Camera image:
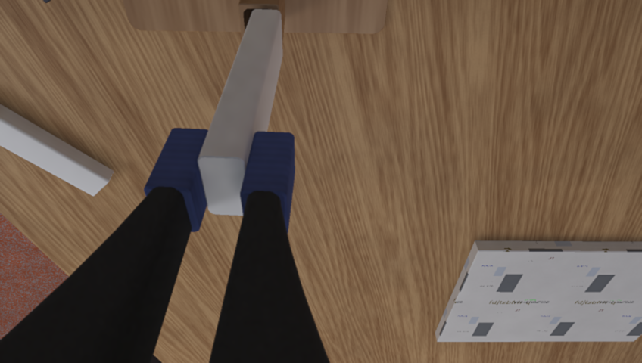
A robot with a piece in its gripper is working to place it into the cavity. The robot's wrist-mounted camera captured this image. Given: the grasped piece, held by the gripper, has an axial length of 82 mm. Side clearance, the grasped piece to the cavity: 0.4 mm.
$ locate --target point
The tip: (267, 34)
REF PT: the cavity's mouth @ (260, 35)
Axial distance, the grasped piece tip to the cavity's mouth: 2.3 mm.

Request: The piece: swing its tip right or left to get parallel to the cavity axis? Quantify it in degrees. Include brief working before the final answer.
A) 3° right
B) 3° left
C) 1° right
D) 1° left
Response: Tip at (267, 34)
50 mm back along its center line: (246, 111)
If it were straight, that would be at (256, 111)
The difference has a component of 9.4 px left
At about 3.53 px/mm, that's 9.4 / 3.53 = 2.7 mm
Its tail end leans asin(2.7 / 50) = 3° that way, so its tip points right
So: B

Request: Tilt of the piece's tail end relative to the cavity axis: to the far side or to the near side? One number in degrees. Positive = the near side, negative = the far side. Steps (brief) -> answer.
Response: If it were straight, the piece would be seen about 25° from end-on
It's seen about 26° from end-on
Its tail end leans 26 - 25 = 1° to the far side, so its tip points to the near side
So: -1

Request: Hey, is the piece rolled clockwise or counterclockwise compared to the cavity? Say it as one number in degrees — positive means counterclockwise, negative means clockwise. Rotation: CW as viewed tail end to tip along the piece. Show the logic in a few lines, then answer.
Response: Across its tip, its midline runs from (253, 34) to (282, 35)
Matched to the cavity, that would run from (253, 34) to (282, 35)
So it's rolled about 0°
So: 0

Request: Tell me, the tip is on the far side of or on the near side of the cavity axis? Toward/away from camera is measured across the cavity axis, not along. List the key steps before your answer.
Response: Tip at (267, 34), cavity at (260, 35)
Gap along the axis ≈ 2.3 mm
Pushed straight in, it lands at (268, 32)
Its miss has a component of 4.8 px to the near side
Scale that way ≈ 2.51 px/mm
Offset = 4.8 / 2.51 = 1.9 mm
So: Near side

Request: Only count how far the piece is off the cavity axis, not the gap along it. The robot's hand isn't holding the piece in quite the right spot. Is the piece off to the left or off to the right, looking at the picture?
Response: It's off to the right.

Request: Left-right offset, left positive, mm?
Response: -2.7 mm

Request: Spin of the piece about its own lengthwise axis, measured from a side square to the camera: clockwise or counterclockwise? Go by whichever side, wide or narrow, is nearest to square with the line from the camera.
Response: Counterclockwise

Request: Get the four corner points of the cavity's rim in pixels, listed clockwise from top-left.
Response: (242, 8), (274, 8), (276, 60), (247, 59)

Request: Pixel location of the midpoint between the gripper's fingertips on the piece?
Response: (235, 151)

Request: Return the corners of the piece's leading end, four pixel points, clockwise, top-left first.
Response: (251, 8), (281, 9), (283, 59), (255, 58)

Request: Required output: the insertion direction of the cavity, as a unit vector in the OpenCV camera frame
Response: [-0.02, -0.69, 0.73]

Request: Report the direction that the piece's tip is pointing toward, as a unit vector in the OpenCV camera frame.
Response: [0.03, -0.69, 0.73]
